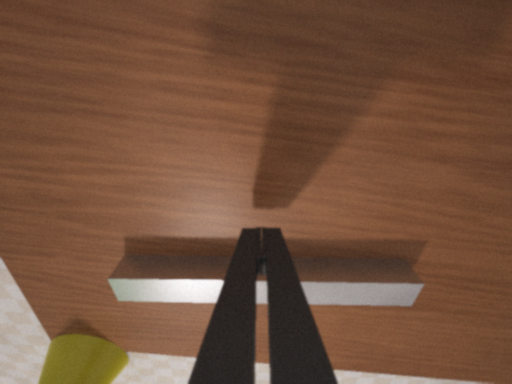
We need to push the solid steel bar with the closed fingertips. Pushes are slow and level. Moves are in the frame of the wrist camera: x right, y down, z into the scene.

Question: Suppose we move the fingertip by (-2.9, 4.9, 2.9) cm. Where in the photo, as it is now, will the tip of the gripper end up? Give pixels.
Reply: (212, 304)

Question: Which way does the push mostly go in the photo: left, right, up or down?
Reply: down

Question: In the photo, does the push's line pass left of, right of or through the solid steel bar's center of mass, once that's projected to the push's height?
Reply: Left of it

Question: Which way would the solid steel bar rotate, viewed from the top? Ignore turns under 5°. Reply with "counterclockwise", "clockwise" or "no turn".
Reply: counterclockwise
